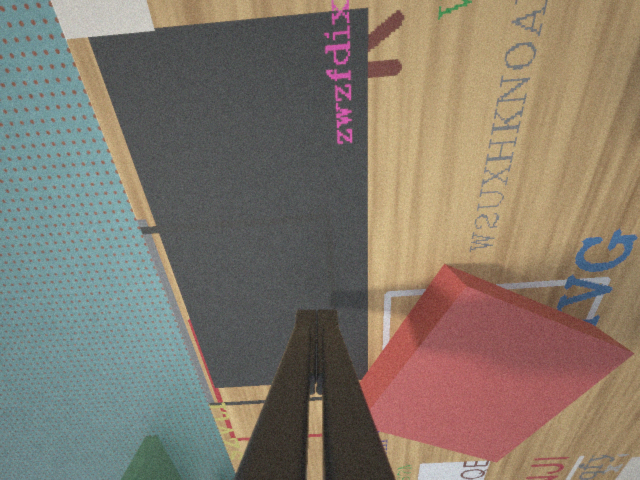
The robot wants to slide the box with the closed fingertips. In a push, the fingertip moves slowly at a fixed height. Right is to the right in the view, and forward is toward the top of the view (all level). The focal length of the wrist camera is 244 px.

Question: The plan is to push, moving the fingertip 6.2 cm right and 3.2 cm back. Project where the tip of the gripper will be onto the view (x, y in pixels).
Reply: (430, 363)

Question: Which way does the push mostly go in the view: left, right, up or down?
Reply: right

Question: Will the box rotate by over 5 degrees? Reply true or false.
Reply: false
